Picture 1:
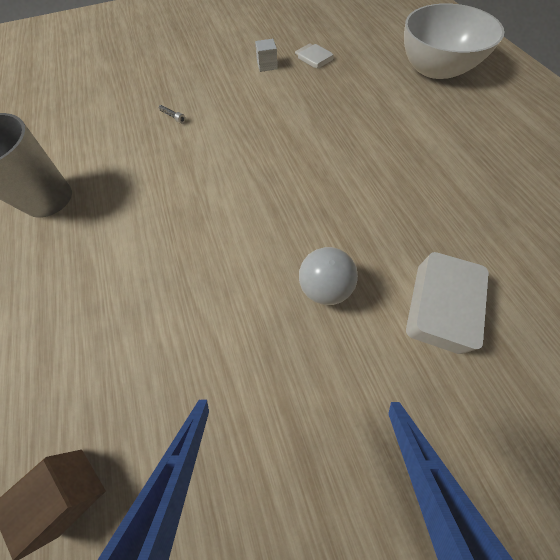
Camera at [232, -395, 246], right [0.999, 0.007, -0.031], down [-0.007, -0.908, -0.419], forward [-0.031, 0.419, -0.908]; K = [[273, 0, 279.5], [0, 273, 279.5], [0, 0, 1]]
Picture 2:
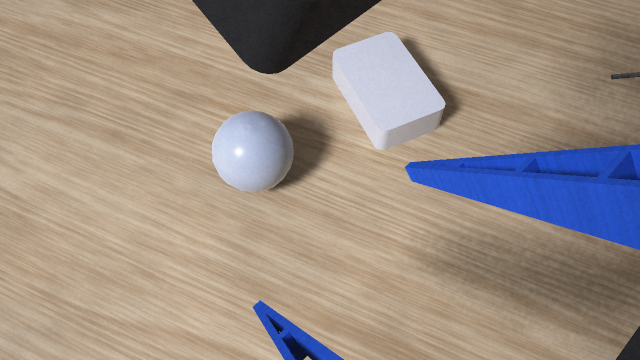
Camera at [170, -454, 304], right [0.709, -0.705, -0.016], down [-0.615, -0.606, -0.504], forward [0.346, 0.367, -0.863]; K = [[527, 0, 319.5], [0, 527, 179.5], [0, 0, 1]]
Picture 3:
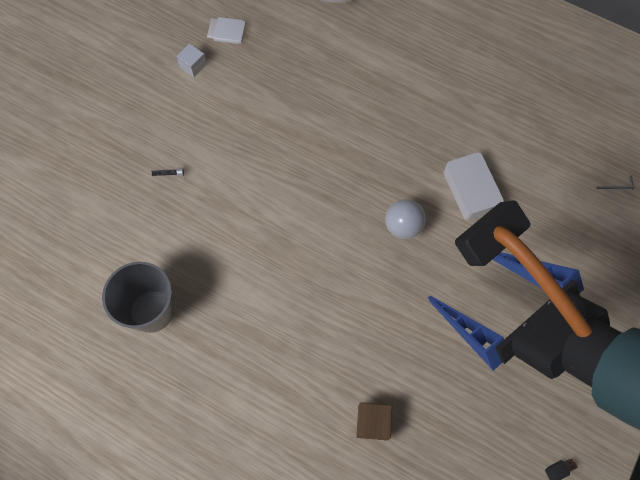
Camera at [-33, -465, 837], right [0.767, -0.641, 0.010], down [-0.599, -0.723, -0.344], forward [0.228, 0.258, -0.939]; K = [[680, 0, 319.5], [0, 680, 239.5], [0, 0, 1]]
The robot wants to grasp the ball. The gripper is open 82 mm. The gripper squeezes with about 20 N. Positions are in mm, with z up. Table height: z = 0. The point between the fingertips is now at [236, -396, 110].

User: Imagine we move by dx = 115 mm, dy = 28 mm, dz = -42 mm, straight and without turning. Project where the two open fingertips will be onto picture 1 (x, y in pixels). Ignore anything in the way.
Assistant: [412, 358] and [548, 359]

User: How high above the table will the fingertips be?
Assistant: 68 mm

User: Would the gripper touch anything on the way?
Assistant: No

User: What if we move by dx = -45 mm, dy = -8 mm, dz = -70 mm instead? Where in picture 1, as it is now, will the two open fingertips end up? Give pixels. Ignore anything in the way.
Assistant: [169, 418] and [289, 420]

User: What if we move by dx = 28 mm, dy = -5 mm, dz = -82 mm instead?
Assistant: [276, 414] and [392, 416]
